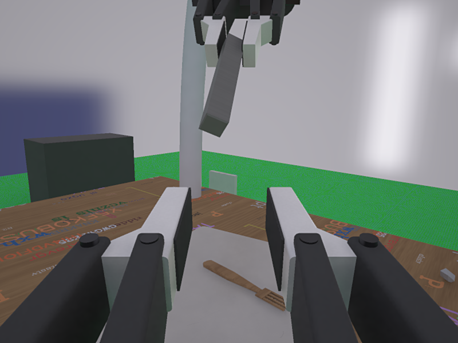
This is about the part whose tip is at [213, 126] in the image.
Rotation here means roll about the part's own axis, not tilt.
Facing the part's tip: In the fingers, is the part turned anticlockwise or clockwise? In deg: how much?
clockwise, 28 degrees
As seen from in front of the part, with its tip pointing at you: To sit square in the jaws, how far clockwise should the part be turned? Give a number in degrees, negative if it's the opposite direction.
-28
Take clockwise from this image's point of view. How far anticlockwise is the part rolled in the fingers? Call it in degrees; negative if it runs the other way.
-28
